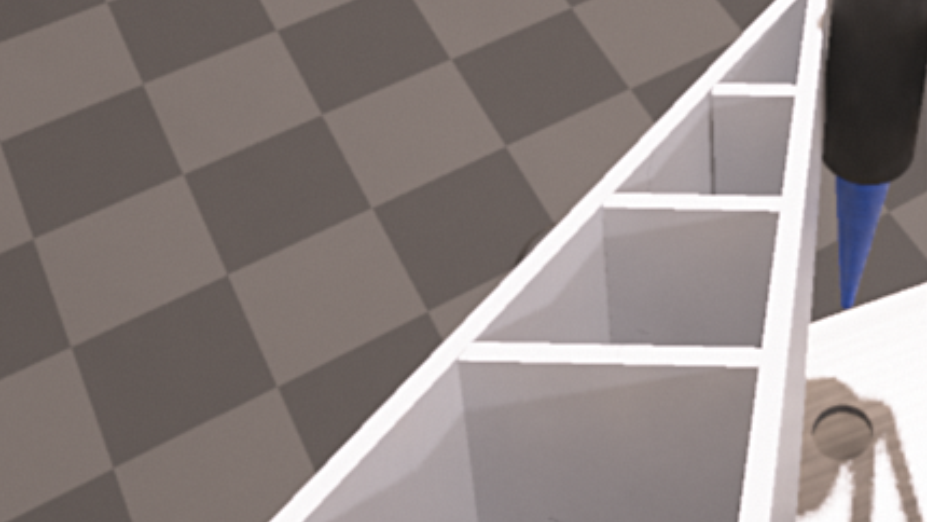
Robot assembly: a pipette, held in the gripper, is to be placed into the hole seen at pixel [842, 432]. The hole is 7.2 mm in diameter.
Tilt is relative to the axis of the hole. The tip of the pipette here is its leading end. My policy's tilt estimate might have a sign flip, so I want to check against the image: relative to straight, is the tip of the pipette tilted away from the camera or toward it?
The tip is tilted toward the camera.

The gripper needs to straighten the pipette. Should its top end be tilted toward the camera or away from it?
toward

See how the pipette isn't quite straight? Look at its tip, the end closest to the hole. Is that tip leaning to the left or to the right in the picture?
Left

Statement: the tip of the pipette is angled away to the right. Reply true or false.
false

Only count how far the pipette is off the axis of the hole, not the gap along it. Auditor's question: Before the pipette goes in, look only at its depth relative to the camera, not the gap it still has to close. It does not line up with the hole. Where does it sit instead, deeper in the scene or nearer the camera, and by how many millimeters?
Deeper in the scene, 9.4 mm

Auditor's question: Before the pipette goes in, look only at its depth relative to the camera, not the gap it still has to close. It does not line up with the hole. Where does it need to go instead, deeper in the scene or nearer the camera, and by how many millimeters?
Nearer the camera, 9.4 mm
